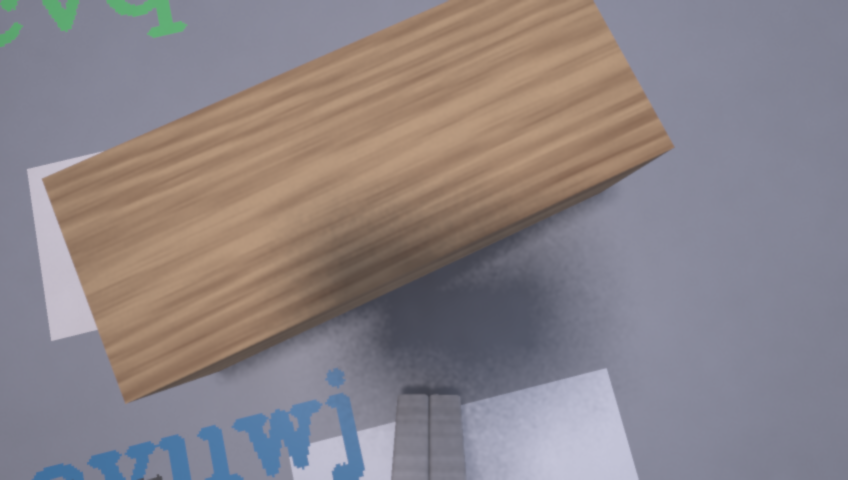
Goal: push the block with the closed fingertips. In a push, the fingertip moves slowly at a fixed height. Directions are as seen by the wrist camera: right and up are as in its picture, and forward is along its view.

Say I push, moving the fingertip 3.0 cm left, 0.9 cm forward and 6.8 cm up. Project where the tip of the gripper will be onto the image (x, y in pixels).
[328, 184]

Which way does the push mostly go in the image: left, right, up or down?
up

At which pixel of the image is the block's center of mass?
[370, 186]

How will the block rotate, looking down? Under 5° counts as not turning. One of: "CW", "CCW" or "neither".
CW
